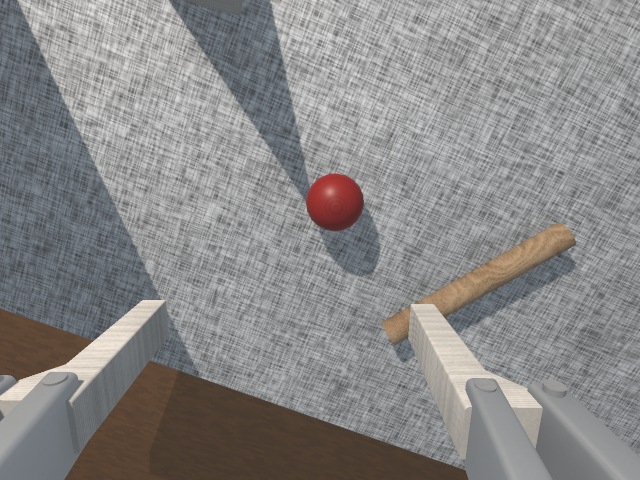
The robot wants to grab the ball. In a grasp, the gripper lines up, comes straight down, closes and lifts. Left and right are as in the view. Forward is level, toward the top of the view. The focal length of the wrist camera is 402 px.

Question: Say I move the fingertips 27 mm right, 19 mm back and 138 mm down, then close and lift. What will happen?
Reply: The fingers miss it, and close on air.

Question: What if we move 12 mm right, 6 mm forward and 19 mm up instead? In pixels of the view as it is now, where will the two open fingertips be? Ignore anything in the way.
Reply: (181, 327) and (463, 331)

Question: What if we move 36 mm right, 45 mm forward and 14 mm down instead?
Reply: (274, 181) and (513, 185)

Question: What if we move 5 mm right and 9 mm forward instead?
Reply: (178, 294) and (424, 298)

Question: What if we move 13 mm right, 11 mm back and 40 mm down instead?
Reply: (233, 300) and (418, 303)

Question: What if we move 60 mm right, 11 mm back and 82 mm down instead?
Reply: (333, 270) and (485, 272)

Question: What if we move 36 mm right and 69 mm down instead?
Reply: (287, 258) and (450, 260)

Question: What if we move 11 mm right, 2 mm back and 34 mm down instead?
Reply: (222, 286) and (417, 289)

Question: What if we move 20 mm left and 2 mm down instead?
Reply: (111, 316) and (350, 319)
